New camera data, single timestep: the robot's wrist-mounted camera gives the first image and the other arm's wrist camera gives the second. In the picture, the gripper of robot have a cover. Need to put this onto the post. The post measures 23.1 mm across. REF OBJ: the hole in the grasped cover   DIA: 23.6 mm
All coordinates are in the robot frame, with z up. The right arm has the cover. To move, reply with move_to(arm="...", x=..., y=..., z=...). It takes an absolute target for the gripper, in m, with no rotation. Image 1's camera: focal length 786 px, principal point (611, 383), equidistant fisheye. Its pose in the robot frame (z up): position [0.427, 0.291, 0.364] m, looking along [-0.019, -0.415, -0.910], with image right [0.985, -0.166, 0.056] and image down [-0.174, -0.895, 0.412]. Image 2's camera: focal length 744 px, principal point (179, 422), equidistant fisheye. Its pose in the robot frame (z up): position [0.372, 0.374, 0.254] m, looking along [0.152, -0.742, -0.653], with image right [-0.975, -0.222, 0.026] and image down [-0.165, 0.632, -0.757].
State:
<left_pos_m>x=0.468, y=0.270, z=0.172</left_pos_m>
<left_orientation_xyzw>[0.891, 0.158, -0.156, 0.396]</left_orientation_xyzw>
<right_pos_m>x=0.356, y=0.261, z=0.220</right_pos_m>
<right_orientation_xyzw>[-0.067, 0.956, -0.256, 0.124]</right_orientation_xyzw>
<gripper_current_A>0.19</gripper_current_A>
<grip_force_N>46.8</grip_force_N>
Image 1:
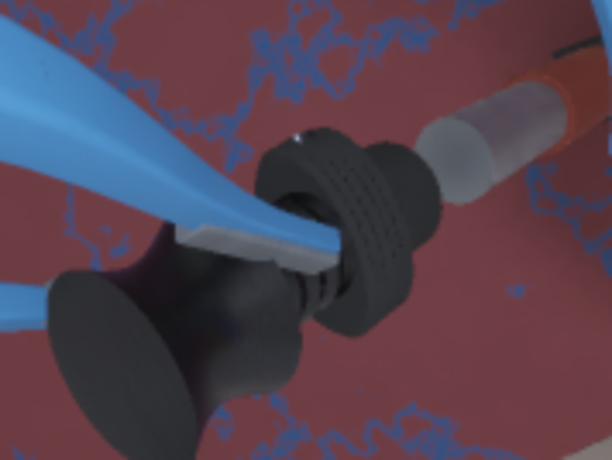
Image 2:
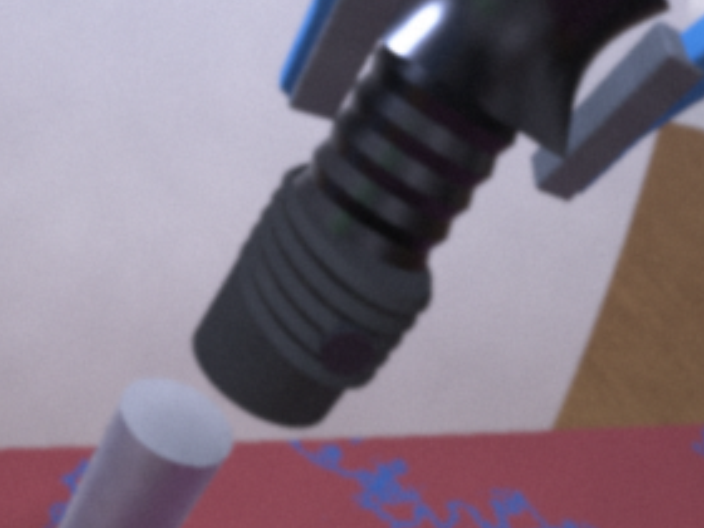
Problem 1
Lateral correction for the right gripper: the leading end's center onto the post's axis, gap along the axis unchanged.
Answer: move_to(arm="right", x=0.365, y=0.264, z=0.224)

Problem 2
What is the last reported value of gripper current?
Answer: 0.19 A
